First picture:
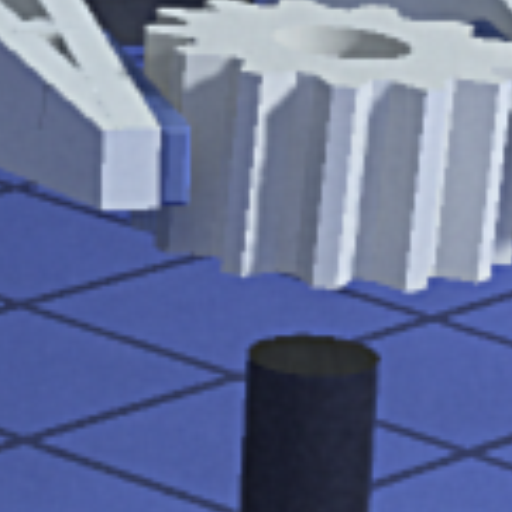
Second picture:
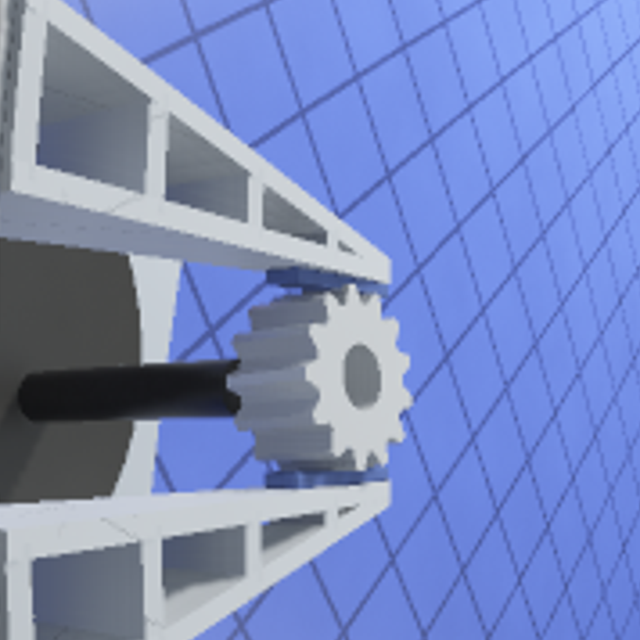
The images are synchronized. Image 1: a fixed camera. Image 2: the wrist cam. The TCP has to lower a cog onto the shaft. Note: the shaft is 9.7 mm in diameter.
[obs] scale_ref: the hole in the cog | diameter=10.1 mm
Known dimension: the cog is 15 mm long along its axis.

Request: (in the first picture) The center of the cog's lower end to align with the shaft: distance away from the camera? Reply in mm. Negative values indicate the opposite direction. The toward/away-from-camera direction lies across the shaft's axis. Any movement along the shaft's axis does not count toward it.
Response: +0.1

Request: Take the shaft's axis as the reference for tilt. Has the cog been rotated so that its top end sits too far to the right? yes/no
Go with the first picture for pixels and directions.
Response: yes

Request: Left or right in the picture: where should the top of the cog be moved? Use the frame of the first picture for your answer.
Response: Left

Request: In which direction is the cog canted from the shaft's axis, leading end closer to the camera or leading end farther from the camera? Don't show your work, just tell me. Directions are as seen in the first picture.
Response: Closer

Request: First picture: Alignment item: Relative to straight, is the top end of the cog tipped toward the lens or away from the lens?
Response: The top end is tipped 2° away from the lens.
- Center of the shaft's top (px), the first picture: (313, 355)
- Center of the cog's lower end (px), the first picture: (321, 237)
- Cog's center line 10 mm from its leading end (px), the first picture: (335, 104)
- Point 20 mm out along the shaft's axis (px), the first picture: (329, 92)
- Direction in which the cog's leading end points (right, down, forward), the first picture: [-0.13, 0.96, 0.26]
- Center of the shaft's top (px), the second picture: (240, 387)
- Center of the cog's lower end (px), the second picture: (285, 385)
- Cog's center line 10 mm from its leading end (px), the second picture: (337, 379)
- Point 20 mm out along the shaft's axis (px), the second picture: (342, 383)
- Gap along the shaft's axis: 9.1 mm
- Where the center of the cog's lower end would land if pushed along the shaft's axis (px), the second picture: (241, 387)
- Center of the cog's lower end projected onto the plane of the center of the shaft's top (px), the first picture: (314, 355)

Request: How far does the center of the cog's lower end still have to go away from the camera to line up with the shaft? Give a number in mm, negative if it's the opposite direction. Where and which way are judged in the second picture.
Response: -0.1
